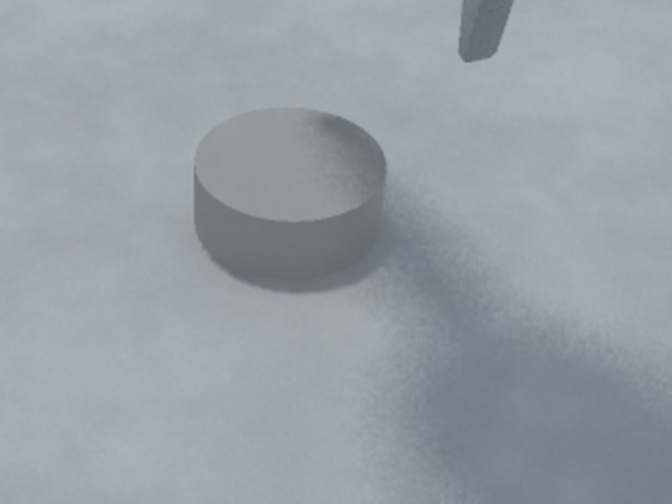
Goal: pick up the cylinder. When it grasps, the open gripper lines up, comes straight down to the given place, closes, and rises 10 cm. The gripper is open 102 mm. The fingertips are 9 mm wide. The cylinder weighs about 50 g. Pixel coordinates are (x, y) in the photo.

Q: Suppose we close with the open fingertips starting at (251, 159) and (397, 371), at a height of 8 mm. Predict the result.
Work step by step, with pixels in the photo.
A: Way in: a finger hits the cylinder at (238, 120).
Answer: A finger hits the cylinder on the way in.
